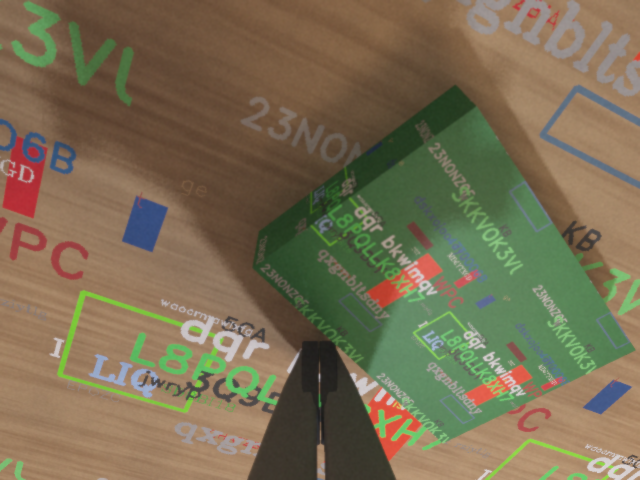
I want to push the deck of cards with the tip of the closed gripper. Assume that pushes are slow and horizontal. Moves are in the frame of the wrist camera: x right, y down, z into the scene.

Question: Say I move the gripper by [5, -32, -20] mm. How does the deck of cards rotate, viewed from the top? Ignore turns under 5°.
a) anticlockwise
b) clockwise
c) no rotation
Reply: b

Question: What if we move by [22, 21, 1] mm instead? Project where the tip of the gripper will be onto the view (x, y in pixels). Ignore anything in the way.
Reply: [385, 423]

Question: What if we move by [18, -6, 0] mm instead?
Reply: [373, 343]
